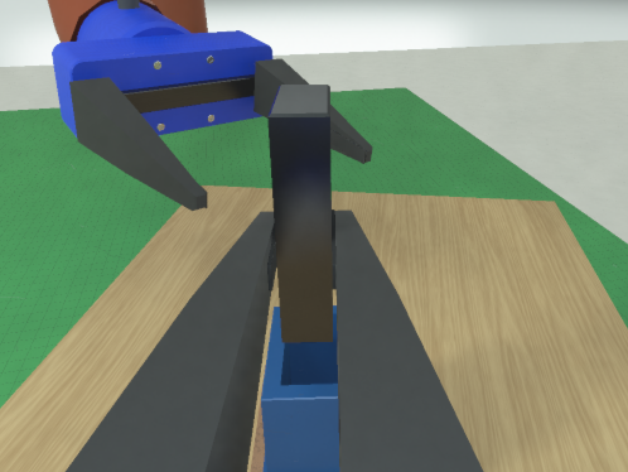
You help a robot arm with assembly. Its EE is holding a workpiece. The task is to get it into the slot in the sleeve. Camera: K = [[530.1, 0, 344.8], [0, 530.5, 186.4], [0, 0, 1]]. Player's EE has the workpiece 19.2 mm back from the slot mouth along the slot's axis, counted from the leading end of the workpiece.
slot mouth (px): (311, 346)
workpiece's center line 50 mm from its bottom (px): (304, 178)
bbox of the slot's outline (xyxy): [280, 313, 340, 385]
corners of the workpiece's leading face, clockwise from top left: (291, 284), (330, 284), (330, 342), (284, 342)
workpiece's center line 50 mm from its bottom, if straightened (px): (304, 178)

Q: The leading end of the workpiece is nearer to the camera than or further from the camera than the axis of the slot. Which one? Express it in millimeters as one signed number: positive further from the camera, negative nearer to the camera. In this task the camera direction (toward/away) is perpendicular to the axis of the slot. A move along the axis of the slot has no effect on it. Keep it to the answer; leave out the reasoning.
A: -4.3

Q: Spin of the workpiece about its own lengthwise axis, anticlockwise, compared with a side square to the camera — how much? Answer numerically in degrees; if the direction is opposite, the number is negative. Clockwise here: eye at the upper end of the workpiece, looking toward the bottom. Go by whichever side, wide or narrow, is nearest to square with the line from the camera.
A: -3.2
